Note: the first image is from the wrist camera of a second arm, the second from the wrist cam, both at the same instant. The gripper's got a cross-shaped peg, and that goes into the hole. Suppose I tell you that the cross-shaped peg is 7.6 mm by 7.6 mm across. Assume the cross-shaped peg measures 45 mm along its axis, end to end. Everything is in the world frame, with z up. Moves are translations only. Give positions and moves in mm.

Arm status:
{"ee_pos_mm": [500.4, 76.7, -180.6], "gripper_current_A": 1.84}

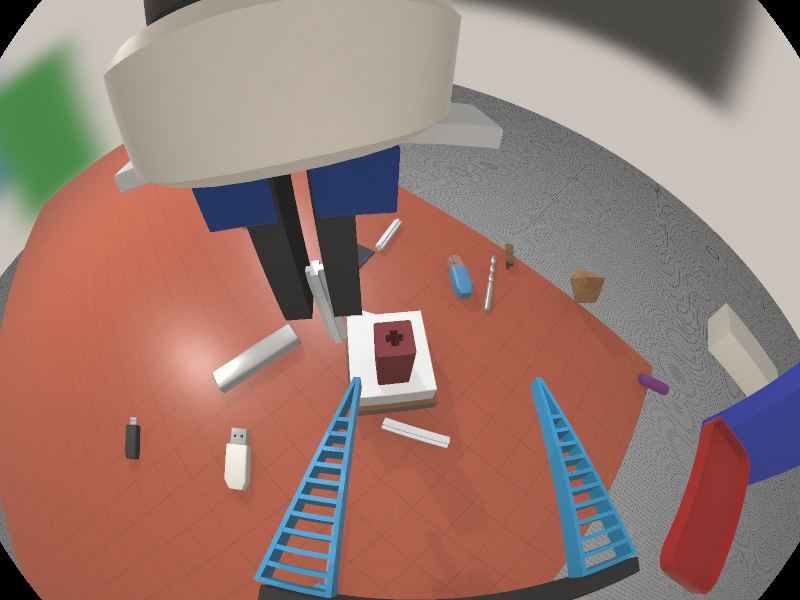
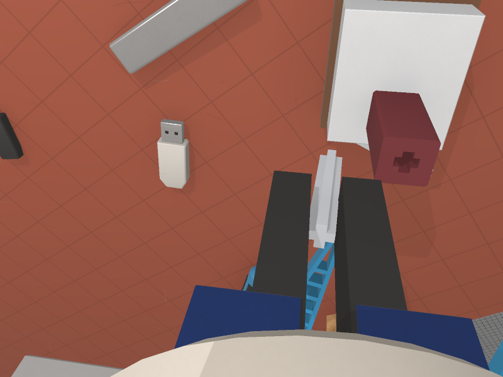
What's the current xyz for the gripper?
[500.4, 76.7, -180.6]
